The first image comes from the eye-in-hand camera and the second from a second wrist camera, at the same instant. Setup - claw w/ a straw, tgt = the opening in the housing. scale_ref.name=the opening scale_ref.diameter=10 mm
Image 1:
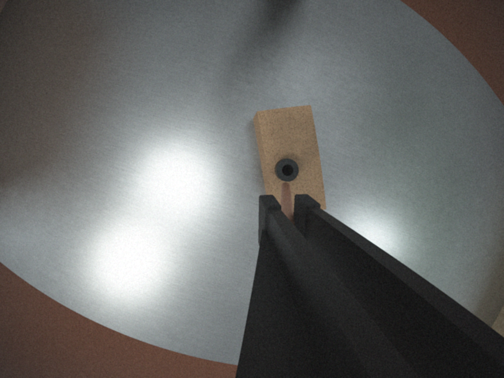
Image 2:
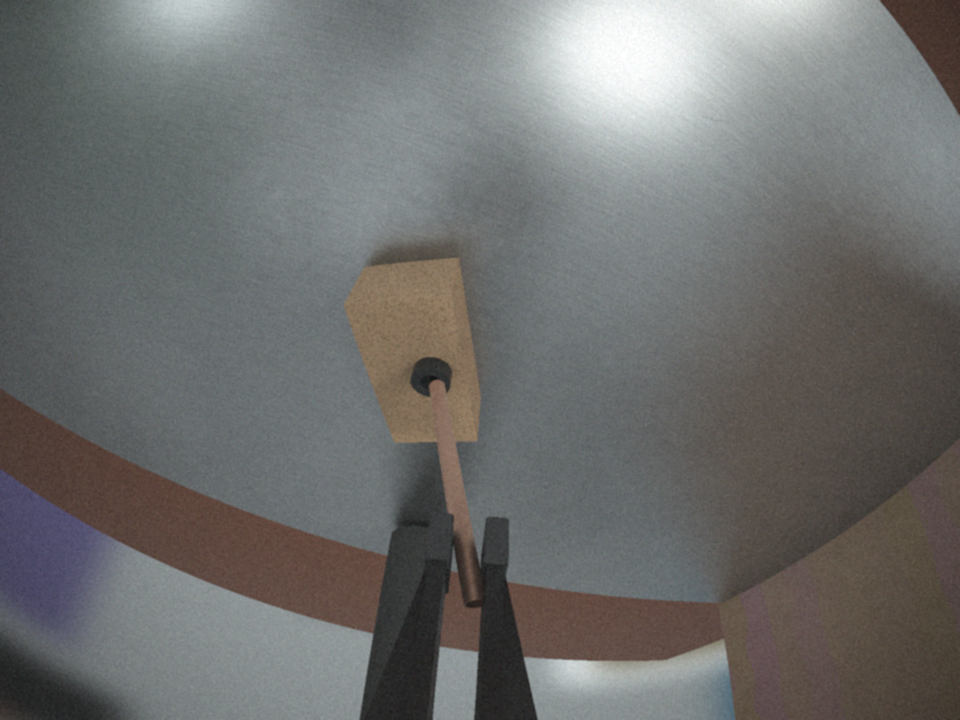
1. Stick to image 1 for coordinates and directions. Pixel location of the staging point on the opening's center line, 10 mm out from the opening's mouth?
(290, 170)

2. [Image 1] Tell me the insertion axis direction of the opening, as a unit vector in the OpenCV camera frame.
[-0.10, -0.14, 0.99]

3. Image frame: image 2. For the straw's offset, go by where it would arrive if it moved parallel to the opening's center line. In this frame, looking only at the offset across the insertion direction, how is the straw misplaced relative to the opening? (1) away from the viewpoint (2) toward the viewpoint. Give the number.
2

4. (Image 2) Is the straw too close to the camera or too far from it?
Too close

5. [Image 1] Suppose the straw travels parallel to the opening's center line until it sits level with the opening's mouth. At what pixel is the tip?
(281, 184)

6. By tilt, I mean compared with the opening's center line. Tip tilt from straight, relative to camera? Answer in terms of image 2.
7° away from the camera.

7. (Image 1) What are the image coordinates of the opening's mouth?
(287, 170)

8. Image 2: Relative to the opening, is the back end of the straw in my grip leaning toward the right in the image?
Yes

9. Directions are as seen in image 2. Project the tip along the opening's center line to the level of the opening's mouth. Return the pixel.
(440, 364)

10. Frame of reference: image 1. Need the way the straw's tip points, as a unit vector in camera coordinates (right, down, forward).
[0.13, -0.23, 0.96]

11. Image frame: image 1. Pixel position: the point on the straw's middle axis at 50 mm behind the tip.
(286, 203)

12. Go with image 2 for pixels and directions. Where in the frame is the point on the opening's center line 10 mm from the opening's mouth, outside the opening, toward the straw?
(427, 397)

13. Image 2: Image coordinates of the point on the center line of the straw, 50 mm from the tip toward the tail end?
(451, 474)

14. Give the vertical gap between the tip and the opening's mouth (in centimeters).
1.42 cm

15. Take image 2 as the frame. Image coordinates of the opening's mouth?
(430, 382)

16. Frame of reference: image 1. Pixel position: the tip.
(285, 186)

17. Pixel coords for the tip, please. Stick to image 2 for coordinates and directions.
(436, 386)

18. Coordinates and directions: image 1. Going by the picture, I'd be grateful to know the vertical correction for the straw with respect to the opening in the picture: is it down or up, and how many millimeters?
Up, 12.2 mm

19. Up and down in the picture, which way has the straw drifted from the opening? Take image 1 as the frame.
Down

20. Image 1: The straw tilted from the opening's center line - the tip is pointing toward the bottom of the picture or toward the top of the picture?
up

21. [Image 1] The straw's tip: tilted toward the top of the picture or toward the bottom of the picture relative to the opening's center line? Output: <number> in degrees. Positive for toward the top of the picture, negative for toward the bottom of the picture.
+5
